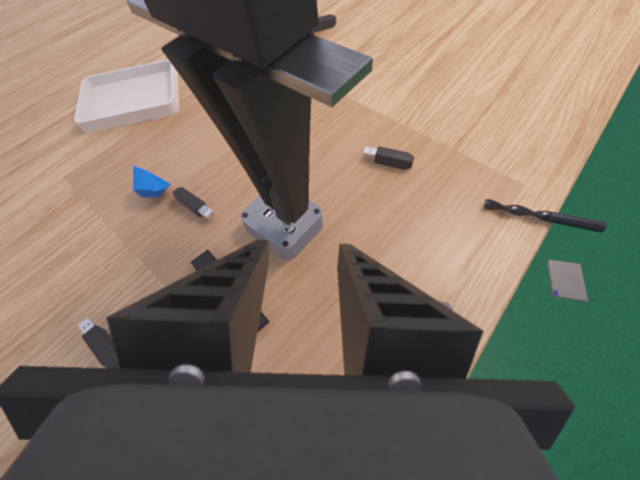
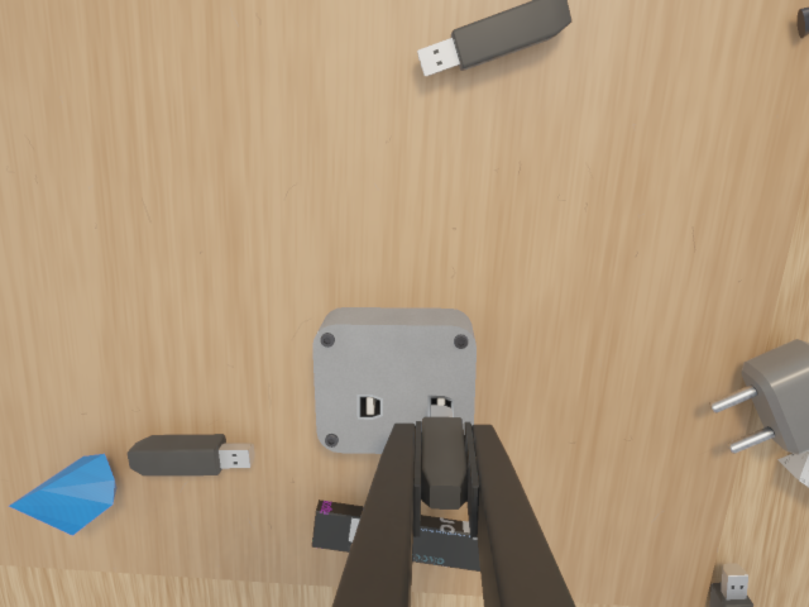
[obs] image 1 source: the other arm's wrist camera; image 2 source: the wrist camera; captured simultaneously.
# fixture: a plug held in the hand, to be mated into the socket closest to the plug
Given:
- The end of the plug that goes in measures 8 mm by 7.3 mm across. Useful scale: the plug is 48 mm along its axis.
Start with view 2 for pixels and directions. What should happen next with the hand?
It's lined up and straight, so guide it straight in.
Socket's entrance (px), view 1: [290, 228]
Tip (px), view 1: [289, 225]
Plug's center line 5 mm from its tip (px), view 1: [288, 221]
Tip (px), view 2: [441, 415]
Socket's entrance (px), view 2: [440, 408]
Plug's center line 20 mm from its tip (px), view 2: [442, 444]
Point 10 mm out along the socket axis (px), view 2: [441, 421]
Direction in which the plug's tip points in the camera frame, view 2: [0.04, -0.29, 0.96]
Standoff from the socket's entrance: 5.2 mm
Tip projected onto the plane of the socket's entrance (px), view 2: [440, 408]
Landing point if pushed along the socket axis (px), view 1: [290, 228]
